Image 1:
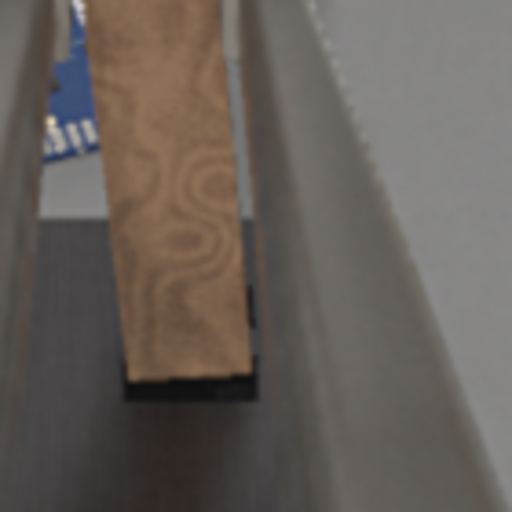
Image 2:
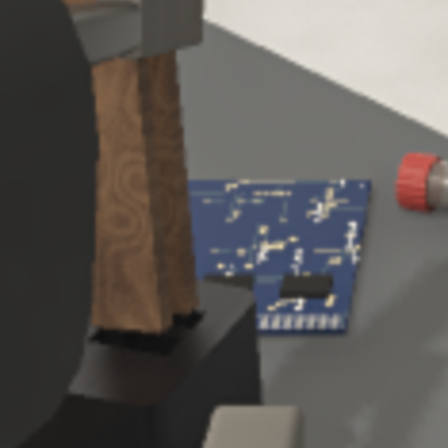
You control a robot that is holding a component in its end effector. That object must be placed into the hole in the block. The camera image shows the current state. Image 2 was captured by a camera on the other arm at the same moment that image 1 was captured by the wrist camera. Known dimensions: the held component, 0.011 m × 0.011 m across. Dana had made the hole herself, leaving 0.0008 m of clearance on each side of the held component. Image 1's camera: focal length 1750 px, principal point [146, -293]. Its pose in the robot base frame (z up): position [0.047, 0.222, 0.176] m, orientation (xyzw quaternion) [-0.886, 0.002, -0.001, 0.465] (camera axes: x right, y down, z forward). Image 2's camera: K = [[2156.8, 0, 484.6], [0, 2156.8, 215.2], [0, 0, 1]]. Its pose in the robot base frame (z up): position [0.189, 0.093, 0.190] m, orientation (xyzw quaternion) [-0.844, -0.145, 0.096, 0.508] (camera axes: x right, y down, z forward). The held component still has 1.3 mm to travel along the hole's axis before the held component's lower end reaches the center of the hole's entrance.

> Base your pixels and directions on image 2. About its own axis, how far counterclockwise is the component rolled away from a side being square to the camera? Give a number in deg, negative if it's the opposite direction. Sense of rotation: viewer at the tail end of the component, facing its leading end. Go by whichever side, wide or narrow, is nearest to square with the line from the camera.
-31

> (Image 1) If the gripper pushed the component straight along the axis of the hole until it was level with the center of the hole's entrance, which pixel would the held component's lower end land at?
[189, 343]

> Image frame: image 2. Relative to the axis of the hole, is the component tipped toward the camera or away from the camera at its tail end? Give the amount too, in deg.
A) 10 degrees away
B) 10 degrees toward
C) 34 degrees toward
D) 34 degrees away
A

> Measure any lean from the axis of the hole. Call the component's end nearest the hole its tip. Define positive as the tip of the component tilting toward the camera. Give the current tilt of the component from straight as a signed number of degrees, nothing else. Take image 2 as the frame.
10

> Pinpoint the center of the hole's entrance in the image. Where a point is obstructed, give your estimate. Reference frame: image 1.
[189, 342]

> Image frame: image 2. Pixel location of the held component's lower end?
[146, 319]

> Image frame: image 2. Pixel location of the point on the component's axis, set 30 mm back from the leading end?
[126, 114]

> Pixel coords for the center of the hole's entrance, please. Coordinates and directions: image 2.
[147, 326]

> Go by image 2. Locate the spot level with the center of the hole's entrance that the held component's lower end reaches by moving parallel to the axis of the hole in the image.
[147, 327]

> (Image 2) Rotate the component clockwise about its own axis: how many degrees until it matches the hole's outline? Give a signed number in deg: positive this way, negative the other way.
0

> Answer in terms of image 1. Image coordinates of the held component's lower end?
[189, 335]

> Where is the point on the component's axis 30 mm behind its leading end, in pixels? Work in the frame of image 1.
[162, 74]

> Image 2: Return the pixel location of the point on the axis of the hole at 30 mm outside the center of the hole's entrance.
[128, 136]

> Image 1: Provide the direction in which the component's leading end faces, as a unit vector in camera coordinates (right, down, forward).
[0.09, 0.90, 0.43]
